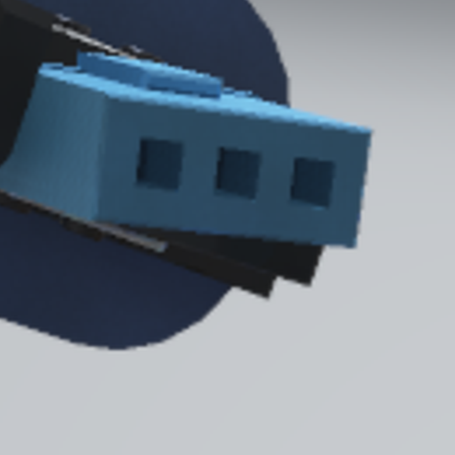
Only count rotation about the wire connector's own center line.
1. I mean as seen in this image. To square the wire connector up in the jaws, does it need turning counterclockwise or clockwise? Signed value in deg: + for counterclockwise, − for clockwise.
-13

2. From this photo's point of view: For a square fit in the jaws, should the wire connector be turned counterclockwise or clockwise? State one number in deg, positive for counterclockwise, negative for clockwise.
-13

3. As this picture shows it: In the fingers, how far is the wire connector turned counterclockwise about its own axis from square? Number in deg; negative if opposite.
13
